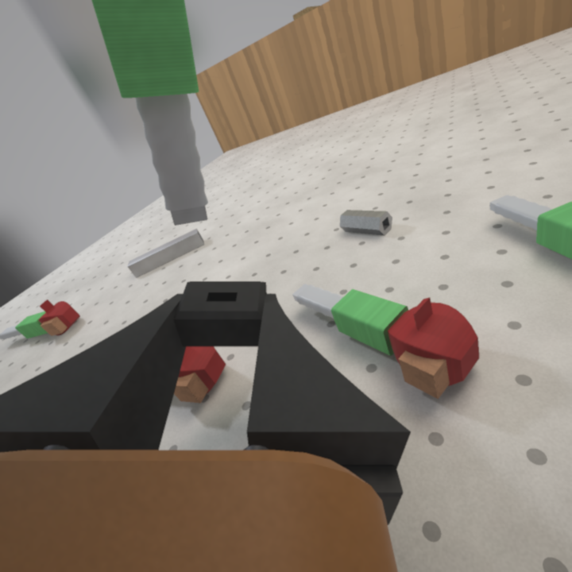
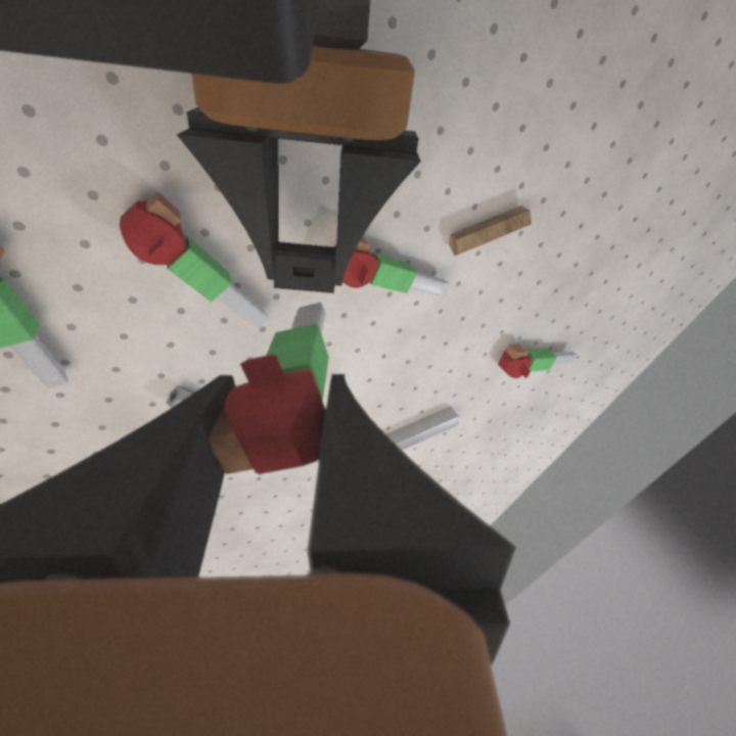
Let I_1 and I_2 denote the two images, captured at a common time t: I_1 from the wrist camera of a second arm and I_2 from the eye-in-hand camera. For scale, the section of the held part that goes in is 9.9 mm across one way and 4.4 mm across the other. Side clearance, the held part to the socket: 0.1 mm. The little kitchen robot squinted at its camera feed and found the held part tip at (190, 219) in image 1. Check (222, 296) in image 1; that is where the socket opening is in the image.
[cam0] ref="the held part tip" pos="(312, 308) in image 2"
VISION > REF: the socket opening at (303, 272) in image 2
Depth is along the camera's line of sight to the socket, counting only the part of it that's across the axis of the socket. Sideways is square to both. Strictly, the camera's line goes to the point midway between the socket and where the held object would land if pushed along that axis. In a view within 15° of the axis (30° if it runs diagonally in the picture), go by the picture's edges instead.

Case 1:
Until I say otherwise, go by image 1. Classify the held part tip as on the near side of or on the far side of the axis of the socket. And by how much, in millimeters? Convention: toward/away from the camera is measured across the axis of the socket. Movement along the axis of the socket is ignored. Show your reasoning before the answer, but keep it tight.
Image 1: leading end at (190, 219), socket at (222, 296)
Image 2: leading end at (312, 308), socket at (303, 272)
Let g be the gap along the axis, d the offset away from image 1's camera, and s the offset to the right in image 1
s ≈ -4.9 mm
In image 1 it looks 24.9 mm out along the axis: 0.75 g + 0.67 d + 0.02 s = 24.9
In image 2 it looks 8.7 mm across the axis (right is positive): 0.58 d - 0.81 s = 8.7
Solving: g = 26.0 mm, d = 8.2 mm
Answer: 8.2 mm to the far side
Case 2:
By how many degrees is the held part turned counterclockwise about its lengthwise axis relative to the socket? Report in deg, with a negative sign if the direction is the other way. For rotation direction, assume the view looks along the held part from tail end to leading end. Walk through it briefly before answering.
Across its leading end, its midline runs from (174, 222) to (206, 216)
Matched to the socket, that would run from (175, 219) to (206, 219)
So it's rolled about 19° counterclockwise
Answer: 19
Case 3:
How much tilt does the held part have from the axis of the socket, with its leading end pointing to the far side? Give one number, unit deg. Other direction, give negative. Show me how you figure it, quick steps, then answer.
Leading end at (190, 219)
30 mm back along its center line: (165, 109)
If it were straight, that would be at (166, 108)
The difference has a component of 0.7 px to the near side
At about 0.92 px/mm, that's 0.7 / 0.92 = 0.8 mm
Its tail end leans asin(0.8 / 30) = 2° that way, so its leading end points to the far side
Answer: 2
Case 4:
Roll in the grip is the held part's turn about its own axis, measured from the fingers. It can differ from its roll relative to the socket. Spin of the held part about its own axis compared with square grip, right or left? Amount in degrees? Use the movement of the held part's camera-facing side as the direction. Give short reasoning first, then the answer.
Across its leading end, its midline runs from (174, 222) to (206, 216)
Square in the fingers, that would run from (174, 220) to (206, 218)
So it's rolled about 13° right
Answer: 13 deg right
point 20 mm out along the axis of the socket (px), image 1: (213, 248)
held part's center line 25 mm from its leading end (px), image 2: (305, 334)
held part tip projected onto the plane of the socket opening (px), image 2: (318, 286)
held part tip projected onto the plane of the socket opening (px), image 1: (204, 284)
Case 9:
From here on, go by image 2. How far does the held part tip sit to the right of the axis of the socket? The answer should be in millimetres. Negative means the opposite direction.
8.5
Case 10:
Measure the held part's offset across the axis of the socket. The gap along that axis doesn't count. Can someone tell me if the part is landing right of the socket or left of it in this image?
It's landing right of it.
